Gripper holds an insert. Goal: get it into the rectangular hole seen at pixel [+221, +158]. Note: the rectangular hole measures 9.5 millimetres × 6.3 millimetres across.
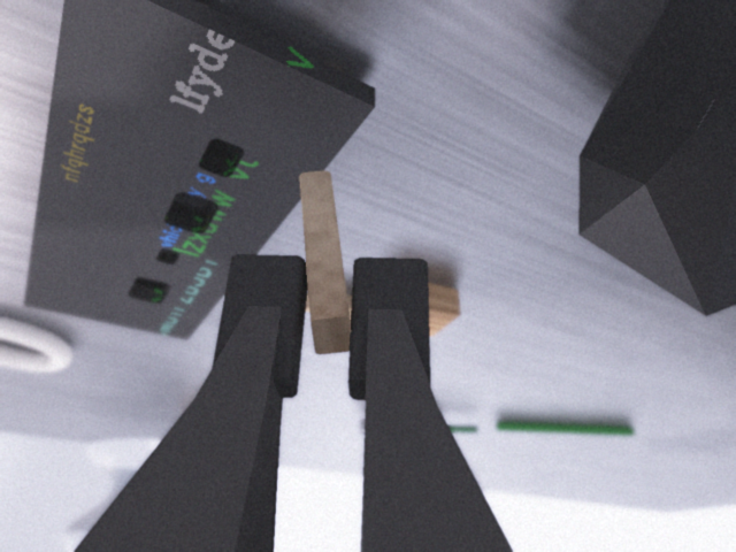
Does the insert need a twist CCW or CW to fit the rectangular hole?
It needs a 31° twist CW.

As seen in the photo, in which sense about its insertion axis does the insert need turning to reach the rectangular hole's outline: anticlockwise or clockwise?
clockwise

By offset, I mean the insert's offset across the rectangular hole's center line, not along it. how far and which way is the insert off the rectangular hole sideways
17 mm right

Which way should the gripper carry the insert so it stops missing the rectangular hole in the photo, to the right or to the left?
It should carry it to the left.

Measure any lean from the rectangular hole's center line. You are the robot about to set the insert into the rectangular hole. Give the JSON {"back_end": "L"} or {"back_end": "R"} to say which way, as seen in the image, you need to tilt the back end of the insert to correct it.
{"back_end": "L"}

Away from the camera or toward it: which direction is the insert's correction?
Away from the camera.

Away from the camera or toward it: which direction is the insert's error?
Toward the camera.

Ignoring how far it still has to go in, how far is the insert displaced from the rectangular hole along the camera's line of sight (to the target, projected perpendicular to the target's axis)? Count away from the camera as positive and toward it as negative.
-7 mm

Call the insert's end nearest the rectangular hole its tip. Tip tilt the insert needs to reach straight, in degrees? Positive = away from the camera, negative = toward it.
-12°
